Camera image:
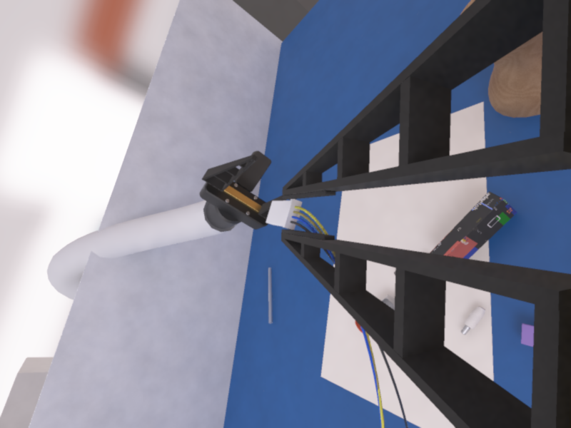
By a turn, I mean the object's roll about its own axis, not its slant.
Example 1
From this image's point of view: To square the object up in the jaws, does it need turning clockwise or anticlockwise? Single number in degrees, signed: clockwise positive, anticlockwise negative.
-16.0
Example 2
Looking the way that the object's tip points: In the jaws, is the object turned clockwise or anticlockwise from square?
clockwise
